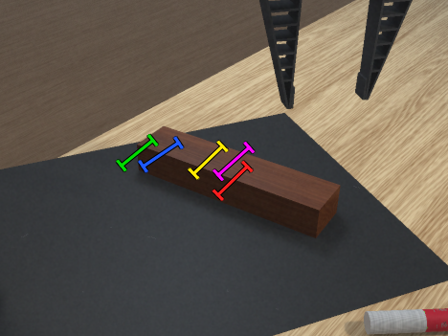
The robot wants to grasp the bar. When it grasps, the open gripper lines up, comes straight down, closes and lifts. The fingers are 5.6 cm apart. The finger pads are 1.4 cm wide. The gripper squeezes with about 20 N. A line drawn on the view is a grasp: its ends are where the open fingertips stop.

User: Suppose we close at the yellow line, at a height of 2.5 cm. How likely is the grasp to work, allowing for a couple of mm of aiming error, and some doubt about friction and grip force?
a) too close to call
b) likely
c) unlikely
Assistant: b
